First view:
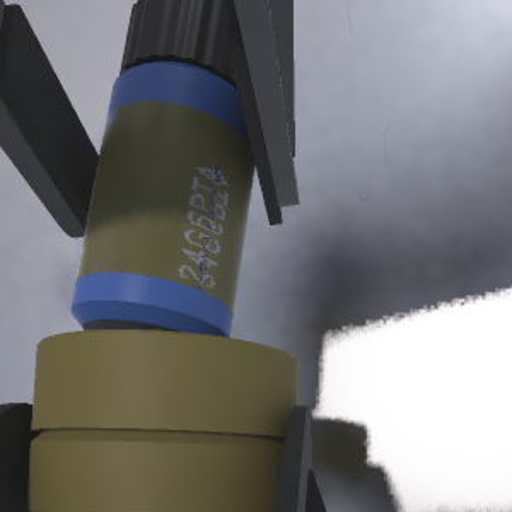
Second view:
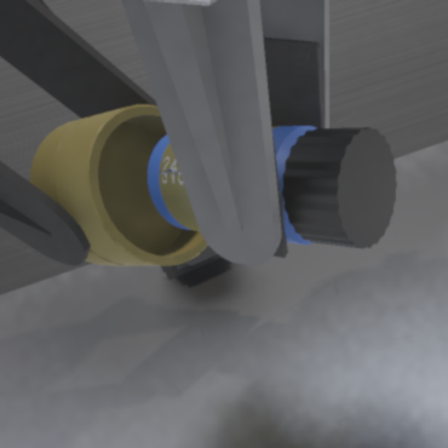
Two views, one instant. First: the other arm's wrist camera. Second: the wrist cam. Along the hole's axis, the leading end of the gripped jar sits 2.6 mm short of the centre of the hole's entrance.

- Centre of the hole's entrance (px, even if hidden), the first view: [174, 356]
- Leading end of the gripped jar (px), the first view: [150, 340]
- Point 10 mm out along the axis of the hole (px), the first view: [177, 291]
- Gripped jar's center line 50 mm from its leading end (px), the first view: [199, 49]
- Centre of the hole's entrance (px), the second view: [165, 187]
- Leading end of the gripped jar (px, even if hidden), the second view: [185, 180]
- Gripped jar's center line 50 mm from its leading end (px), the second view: [362, 189]
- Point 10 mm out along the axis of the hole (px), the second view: [194, 184]
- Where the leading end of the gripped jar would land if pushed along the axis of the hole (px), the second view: [178, 181]
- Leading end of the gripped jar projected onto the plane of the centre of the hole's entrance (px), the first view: [149, 357]

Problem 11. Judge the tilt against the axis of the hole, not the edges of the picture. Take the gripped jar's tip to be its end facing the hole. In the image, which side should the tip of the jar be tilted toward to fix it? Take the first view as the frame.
Right

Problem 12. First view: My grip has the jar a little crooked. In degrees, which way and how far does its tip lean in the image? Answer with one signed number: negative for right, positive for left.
6.3°

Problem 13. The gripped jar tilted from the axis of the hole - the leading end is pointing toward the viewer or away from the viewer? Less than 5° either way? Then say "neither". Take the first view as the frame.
neither

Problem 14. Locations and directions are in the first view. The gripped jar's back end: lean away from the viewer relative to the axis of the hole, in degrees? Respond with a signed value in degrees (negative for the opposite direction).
2.9

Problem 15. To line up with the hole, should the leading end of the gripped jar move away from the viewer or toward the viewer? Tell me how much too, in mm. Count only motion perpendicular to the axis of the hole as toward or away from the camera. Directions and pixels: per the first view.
Toward, 2 mm

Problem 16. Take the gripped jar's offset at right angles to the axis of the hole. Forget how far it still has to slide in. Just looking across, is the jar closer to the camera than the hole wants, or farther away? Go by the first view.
farther away

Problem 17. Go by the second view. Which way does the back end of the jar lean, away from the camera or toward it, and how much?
Toward the camera, 2.4 degrees.

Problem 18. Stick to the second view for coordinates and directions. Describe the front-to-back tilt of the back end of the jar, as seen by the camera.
Leaning toward the camera
